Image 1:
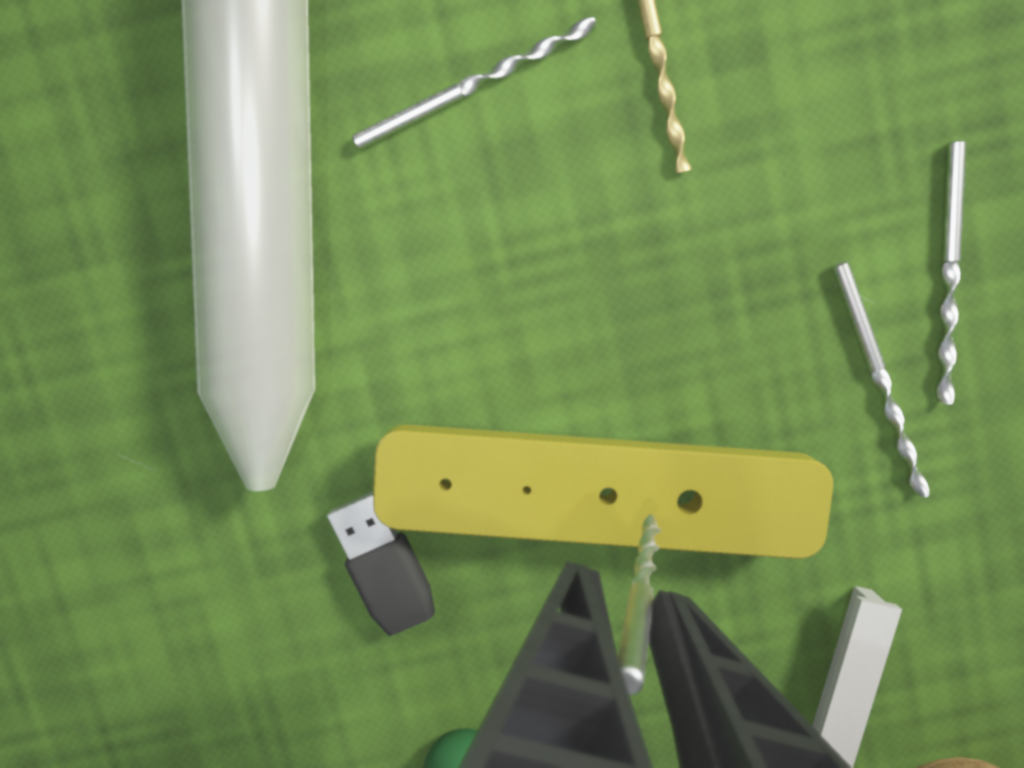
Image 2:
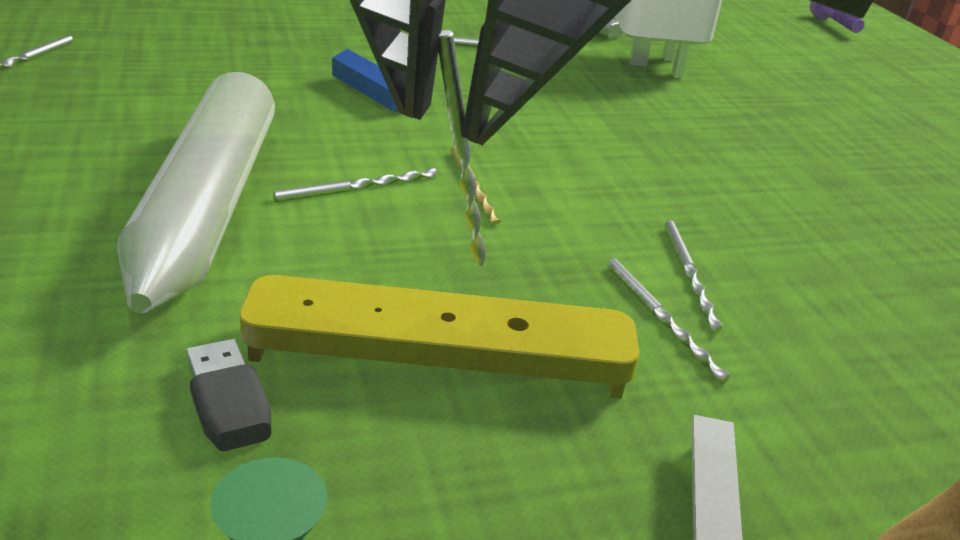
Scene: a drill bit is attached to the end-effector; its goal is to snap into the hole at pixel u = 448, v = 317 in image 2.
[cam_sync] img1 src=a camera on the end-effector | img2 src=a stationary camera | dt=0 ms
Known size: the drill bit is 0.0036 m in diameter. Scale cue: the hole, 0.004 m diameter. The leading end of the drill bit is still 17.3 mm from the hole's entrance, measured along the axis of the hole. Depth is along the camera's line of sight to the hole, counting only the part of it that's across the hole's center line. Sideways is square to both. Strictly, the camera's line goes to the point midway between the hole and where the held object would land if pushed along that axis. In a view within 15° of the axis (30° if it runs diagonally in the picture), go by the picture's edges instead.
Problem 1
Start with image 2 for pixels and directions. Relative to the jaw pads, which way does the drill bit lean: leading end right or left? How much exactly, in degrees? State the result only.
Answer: 21° right
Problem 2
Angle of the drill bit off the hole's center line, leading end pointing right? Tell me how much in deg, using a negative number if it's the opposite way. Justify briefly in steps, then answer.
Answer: Leading end at [480, 262]
50 mm back along its center line: [449, 69]
If it were straight, that would be at [503, 66]
The difference has a component of 52.5 px left
At about 4.7 px/mm, that's 52.5 / 4.7 = 11.2 mm
Its rear end leans asin(11.2 / 50) = 13° that way, so its leading end points right
So: 13
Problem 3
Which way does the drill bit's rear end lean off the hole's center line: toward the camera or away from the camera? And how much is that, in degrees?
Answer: 2° toward
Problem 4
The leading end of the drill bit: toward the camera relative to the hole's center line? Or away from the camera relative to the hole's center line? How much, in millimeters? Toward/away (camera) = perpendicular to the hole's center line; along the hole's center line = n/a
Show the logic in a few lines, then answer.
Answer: Image 2: leading end at [480, 262], hole at [448, 317]
Image 1: leading end at [652, 522], hole at [608, 496]
Let g be the gap along the axis, d the offset away from image 2's camera, and s the offset to the right in image 2
s ≈ 6.4 mm
In image 2 it looks 14.1 mm out along the axis: 0.8 g + 0.6 d - 0.01 s = 14.1
In image 1 it looks 7.9 mm out along the axis: 0.31 g - 0.84 d + 0.44 s = 7.9
Solving: g = 17.4 mm, d = 0.4 mm
So: 0.4 mm away
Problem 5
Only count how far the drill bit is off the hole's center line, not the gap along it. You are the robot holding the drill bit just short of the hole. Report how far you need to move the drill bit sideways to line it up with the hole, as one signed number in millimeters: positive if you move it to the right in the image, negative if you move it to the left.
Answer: -6.4 mm
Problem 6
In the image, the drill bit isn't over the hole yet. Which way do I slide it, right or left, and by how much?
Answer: Left, 6.4 mm
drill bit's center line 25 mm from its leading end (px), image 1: [644, 574]
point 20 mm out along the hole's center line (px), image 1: [621, 526]
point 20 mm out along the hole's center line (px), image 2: [454, 251]
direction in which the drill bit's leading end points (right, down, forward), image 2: [0.13, 0.81, 0.57]
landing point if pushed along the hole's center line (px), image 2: [473, 318]
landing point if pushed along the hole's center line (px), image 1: [637, 496]
